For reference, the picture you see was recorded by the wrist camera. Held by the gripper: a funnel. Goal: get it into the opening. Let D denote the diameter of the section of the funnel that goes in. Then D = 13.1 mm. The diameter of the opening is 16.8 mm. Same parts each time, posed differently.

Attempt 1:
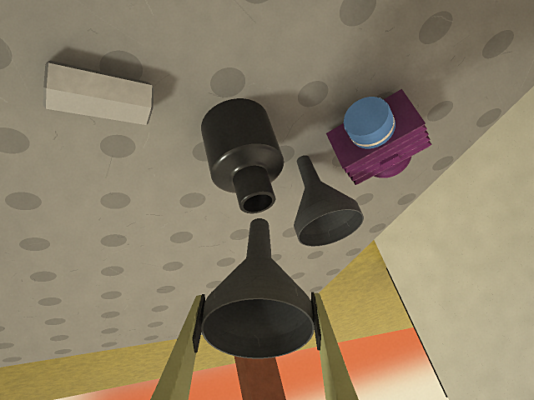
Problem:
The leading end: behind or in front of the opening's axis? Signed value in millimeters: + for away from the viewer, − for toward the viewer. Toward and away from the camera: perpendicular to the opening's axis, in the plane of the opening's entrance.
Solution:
4.0

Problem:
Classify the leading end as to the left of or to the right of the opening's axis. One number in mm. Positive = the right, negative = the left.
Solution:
-2.5

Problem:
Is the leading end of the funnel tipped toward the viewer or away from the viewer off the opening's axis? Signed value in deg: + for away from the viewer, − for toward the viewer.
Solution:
18
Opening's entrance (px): x=257, y=203
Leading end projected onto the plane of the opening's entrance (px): x=254, y=208

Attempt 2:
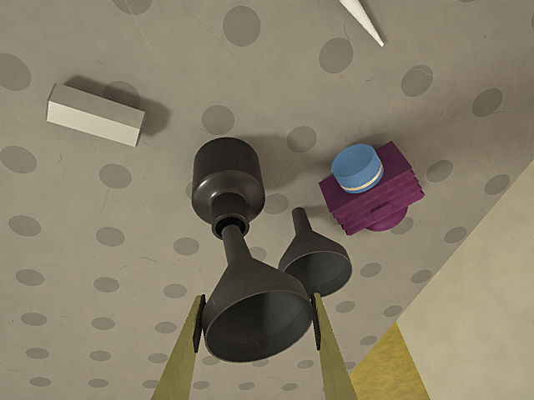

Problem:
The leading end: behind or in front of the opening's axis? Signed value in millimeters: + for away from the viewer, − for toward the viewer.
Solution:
2.0

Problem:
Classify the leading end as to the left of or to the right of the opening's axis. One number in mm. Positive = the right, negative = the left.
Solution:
0.0

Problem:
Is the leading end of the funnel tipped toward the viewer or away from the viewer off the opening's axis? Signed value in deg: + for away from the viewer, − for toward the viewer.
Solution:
2
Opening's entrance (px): x=230, y=228
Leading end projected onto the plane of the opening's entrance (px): x=230, y=230

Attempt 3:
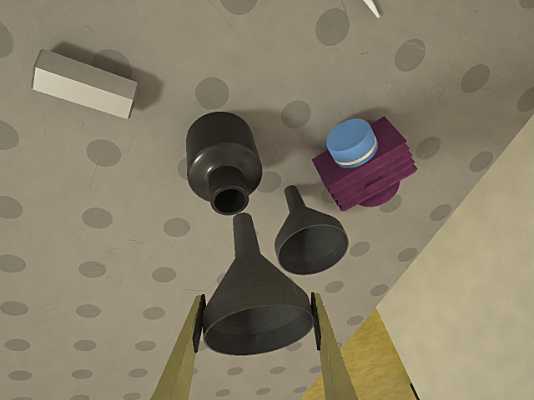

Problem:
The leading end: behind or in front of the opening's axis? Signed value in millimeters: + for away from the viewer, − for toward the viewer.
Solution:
7.5

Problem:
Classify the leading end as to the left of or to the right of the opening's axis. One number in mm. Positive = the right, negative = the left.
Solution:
4.9

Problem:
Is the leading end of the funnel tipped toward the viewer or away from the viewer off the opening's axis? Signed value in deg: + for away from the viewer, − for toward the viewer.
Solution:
-6
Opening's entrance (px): x=229, y=201
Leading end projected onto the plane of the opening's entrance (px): x=240, y=210
